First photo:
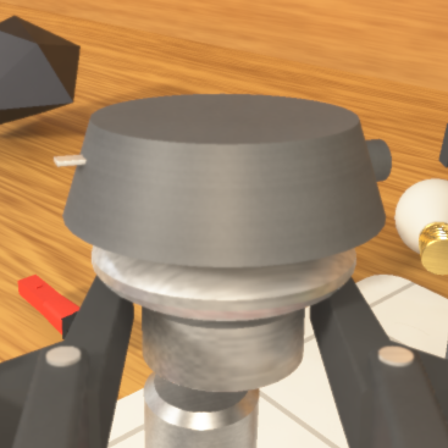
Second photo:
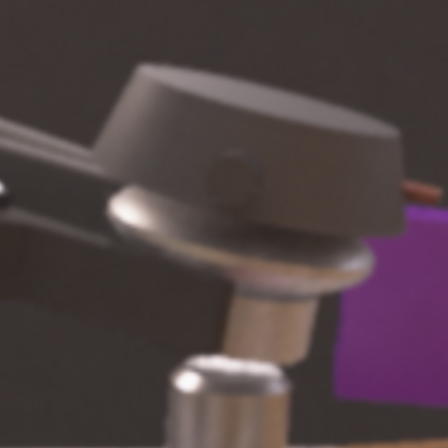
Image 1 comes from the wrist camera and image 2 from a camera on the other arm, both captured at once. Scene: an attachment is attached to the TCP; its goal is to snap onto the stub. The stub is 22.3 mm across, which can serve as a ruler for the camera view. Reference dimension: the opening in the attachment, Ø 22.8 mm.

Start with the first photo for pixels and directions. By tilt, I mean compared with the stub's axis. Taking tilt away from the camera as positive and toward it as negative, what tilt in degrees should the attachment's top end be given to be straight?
-7°
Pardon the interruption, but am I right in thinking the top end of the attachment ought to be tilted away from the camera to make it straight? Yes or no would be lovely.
No
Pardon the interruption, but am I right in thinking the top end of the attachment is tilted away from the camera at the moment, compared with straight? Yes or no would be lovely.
Yes
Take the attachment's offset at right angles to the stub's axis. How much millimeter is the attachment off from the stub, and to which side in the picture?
3.8 mm to the right
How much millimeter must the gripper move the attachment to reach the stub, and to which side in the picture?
3.8 mm to the left
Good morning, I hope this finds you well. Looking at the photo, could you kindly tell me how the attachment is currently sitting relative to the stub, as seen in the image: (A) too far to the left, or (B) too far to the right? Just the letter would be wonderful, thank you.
B
